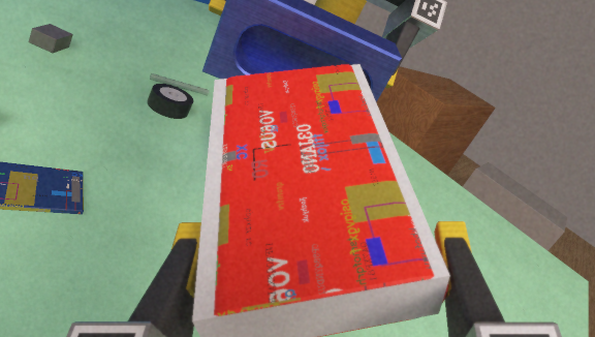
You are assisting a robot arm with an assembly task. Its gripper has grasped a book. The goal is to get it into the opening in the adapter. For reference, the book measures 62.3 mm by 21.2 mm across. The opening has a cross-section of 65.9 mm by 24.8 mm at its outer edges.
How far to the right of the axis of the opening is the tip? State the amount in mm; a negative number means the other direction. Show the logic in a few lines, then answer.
Tip at (291, 90), opening at (304, 71)
Gap along the axis ≈ 17.0 mm
Pushed straight in, it lands at (294, 74)
Its miss has a component of 10.3 px to the left
Scale that way ≈ 2.13 px/mm
Offset = 10.3 / 2.13 = 4.8 mm
Answer: -4.8
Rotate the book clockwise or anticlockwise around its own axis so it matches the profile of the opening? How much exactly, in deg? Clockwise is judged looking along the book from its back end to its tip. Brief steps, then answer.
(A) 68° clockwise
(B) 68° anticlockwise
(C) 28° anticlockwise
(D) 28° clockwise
Across its tip, its midline runs from (219, 98) to (361, 82)
Matched to the opening, that would run from (221, 68) to (353, 109)
So it's rolled about 28° anticlockwise
Answer: D
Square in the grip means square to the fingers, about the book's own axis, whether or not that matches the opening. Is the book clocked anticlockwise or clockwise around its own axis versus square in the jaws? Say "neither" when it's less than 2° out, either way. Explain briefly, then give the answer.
Across its tip, its midline runs from (219, 98) to (361, 82)
Square in the fingers, that would run from (220, 99) to (361, 82)
So it's rolled about 0°
Answer: neither
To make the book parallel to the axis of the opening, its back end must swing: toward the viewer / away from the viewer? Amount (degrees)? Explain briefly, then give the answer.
If it were straight, the book would be seen about 26° from end-on
It's seen about 34° from end-on
Its back end leans 34 - 26 = 8° away from the viewer, so its tip points toward the viewer
Answer: Toward, 8°
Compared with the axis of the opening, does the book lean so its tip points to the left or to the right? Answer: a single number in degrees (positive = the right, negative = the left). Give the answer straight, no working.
-9
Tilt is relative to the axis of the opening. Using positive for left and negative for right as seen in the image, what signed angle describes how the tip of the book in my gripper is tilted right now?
9°
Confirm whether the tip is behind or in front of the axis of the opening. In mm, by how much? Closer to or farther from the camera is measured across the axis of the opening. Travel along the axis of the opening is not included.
Behind, 2.3 mm
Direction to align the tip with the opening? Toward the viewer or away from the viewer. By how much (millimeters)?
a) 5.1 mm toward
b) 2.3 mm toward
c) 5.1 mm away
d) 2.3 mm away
b
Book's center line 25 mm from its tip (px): (297, 126)
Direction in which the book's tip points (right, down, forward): [-0.17, -0.63, 0.76]
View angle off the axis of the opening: 23°
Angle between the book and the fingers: 13°
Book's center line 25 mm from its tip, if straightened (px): (288, 118)
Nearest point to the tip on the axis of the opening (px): (303, 87)
